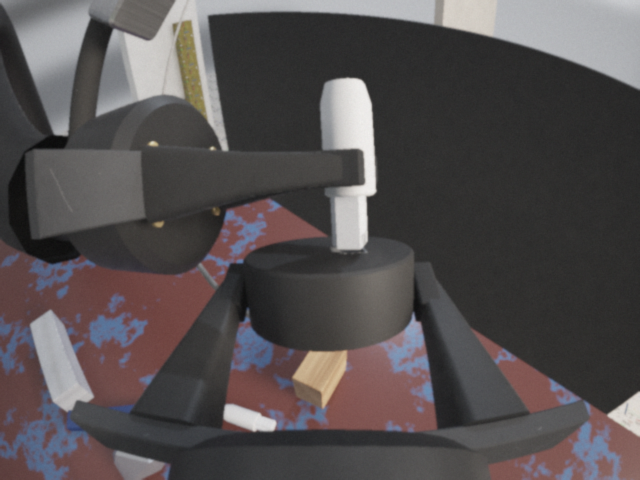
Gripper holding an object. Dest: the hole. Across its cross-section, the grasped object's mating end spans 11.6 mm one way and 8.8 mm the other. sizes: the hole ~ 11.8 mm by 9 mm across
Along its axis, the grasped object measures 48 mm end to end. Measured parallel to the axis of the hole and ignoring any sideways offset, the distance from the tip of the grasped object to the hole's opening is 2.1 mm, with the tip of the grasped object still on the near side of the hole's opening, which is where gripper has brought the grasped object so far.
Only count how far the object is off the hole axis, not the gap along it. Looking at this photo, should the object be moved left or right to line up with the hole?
It should be moved left.
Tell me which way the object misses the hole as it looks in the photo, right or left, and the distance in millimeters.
Right, 1 millimeter
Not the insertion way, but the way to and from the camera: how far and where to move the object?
6 mm farther from the camera
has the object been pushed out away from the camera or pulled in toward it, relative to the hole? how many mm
pulled in toward the camera, 6 mm
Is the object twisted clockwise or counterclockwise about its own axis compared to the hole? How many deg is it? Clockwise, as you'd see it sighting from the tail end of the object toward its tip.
20 degrees clockwise
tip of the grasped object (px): [352, 245]
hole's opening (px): [350, 248]
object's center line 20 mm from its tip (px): [350, 177]
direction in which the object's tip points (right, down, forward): [0.05, 0.99, 0.16]
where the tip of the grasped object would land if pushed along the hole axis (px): [353, 252]
